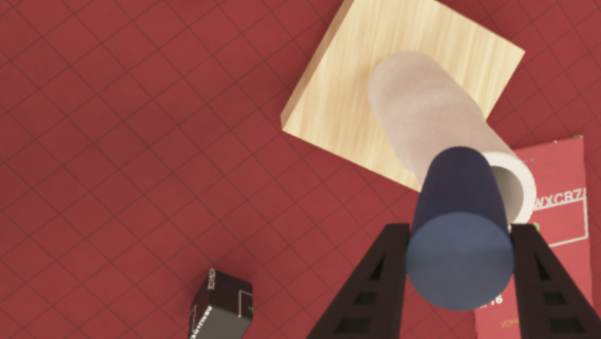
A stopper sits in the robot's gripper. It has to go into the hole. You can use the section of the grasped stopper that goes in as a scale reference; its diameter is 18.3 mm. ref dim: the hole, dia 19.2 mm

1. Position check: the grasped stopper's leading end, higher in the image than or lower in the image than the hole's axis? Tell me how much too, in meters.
0.0134 m higher
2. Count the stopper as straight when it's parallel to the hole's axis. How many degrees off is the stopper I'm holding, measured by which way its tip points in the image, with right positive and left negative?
15°
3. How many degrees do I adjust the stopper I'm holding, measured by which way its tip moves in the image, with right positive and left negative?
-15°
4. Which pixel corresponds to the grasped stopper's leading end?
(460, 176)
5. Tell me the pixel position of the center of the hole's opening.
(488, 201)
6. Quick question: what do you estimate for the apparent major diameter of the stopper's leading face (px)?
65
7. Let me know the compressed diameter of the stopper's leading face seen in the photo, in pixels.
60
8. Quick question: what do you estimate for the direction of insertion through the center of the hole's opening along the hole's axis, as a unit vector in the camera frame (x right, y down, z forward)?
[-0.27, -0.24, 0.93]
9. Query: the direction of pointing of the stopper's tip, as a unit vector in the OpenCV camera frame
[0.00, -0.25, 0.97]
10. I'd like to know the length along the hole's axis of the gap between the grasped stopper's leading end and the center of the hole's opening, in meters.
0.0134
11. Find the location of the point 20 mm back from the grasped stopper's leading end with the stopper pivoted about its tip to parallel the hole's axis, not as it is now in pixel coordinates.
(486, 214)
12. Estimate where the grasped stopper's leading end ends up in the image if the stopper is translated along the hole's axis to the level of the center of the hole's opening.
(445, 155)
